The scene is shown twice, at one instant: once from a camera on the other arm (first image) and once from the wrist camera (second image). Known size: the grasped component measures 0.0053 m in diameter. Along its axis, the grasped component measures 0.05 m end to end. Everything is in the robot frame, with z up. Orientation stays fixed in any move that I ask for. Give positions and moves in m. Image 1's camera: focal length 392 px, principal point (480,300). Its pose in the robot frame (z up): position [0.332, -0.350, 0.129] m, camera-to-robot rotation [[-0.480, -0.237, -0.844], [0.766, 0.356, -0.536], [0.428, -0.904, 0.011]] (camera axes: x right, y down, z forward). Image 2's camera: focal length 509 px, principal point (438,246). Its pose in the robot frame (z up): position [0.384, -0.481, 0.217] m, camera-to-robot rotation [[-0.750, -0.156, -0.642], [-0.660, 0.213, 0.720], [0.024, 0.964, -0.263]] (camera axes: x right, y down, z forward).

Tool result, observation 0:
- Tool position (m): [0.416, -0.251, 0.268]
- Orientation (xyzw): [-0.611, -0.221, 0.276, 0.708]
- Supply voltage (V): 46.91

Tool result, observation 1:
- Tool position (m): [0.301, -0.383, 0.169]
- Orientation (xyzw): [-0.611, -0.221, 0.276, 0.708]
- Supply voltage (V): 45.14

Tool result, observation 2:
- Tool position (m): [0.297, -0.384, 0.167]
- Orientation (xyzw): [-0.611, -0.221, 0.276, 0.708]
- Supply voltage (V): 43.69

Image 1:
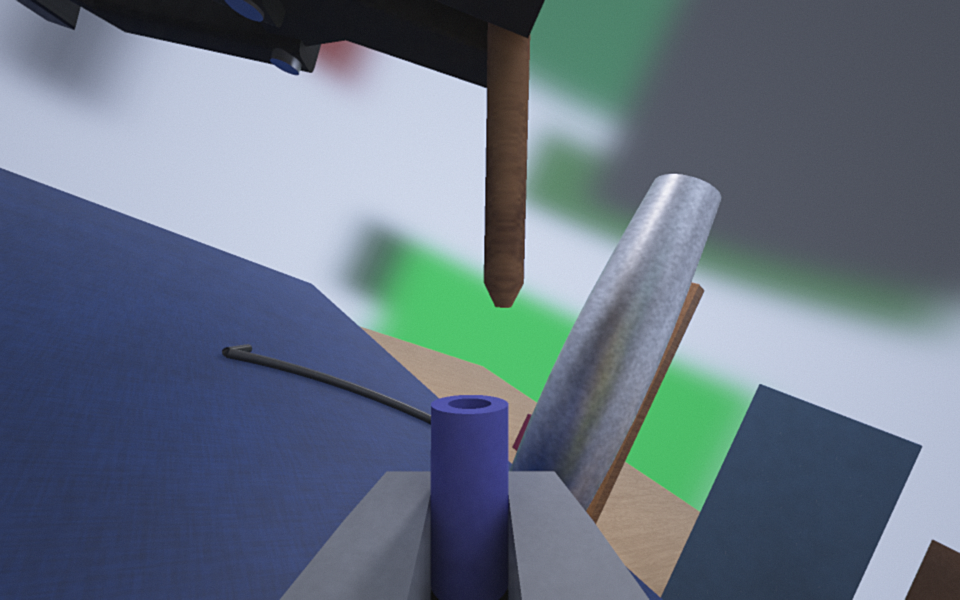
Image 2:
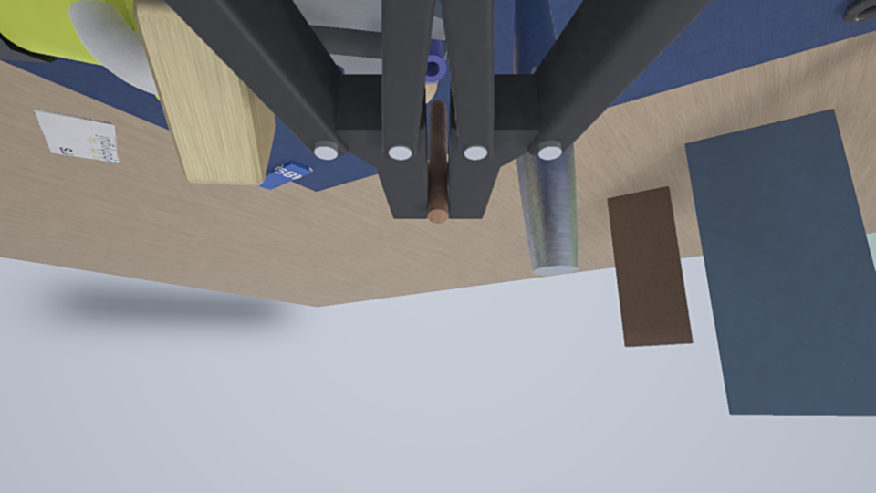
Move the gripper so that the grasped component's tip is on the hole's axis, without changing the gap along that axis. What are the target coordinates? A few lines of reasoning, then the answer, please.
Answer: Now at [0.297, -0.384, 0.167]
Move by [0.003, -0.002, -0.002]
x: 0.297 + 0.003 = 0.300
y: -0.384 - 0.002 = -0.386
z: 0.167 - 0.002 = 0.165
Answer: [0.300, -0.386, 0.165]
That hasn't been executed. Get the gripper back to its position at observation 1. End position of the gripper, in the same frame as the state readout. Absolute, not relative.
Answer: [0.301, -0.383, 0.169]
